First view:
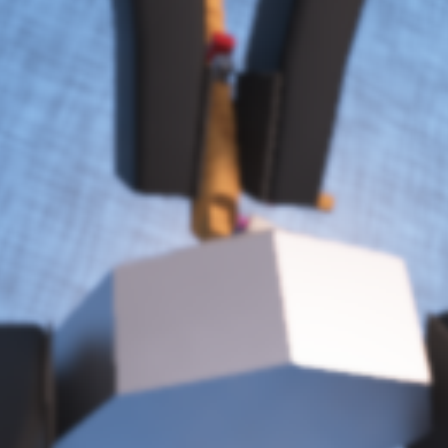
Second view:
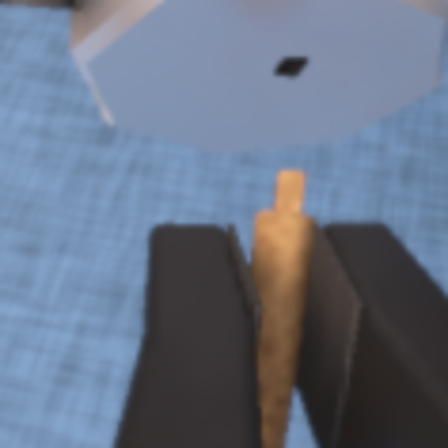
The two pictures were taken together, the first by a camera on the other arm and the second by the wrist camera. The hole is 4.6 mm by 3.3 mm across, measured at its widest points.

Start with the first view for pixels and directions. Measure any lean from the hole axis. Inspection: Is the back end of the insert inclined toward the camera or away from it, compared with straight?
The back end is inclined 17.2° away from the camera.
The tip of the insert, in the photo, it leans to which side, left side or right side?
left
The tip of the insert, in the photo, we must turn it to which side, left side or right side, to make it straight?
right
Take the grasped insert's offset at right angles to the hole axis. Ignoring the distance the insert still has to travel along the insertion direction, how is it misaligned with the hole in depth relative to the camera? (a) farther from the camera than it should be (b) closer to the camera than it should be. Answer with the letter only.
a
